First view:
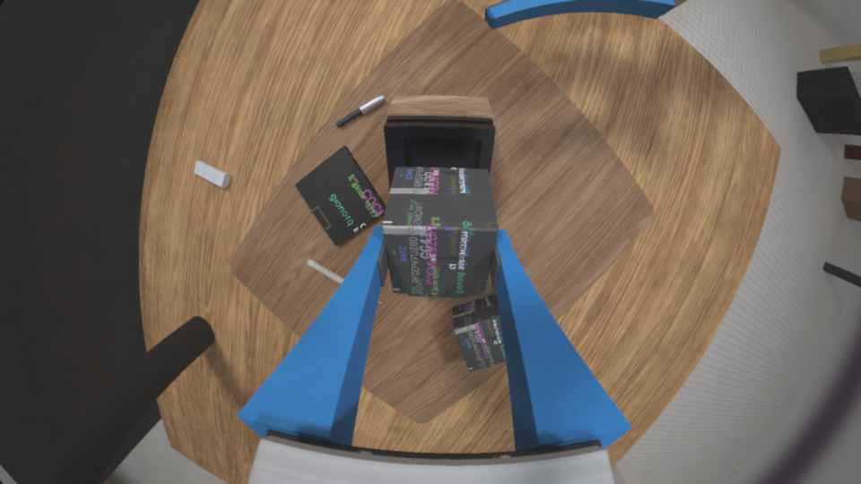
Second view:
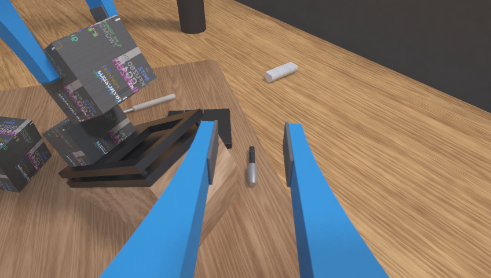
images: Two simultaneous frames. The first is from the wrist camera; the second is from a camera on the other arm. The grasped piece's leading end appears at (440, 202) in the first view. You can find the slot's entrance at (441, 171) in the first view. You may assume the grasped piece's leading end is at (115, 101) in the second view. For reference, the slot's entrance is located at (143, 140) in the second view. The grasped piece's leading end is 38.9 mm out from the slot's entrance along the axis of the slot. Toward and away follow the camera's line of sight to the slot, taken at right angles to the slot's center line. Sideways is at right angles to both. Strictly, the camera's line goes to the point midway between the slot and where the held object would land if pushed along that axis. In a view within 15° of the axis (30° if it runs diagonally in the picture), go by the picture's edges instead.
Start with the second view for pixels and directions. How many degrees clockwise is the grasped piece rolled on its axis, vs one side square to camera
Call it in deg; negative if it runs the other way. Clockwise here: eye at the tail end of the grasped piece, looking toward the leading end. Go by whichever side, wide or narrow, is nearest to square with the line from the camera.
-28
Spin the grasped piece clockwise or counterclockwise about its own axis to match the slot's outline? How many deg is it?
0 degrees
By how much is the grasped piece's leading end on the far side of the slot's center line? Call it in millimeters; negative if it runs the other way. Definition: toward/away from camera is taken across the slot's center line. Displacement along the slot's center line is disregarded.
-0.1
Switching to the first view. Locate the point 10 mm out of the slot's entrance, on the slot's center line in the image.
(441, 178)
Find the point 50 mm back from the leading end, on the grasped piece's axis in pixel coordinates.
(439, 260)
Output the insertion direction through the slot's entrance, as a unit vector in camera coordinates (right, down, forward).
[0.03, -0.72, 0.70]
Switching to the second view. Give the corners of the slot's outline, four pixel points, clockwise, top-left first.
(103, 163), (148, 126), (184, 118), (136, 158)
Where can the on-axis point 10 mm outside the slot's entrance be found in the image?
(136, 131)
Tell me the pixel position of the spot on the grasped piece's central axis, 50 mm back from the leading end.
(75, 44)
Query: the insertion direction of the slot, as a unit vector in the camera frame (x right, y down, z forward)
[0.45, 0.81, 0.38]
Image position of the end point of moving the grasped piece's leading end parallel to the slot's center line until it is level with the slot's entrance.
(143, 140)
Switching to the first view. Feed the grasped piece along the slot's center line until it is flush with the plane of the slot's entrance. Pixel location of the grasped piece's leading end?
(441, 171)
